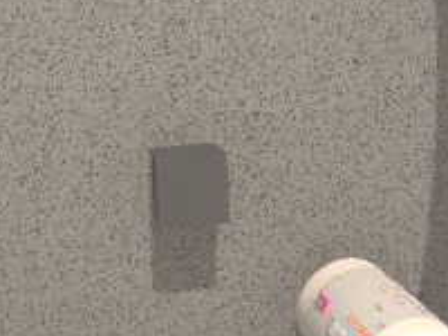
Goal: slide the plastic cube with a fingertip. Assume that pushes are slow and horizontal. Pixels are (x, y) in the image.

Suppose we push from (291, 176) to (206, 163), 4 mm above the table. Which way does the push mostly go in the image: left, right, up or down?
left

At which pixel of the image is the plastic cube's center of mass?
(188, 183)

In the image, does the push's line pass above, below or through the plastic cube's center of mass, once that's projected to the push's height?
Above it

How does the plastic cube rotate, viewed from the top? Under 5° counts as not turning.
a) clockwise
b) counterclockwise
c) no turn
b
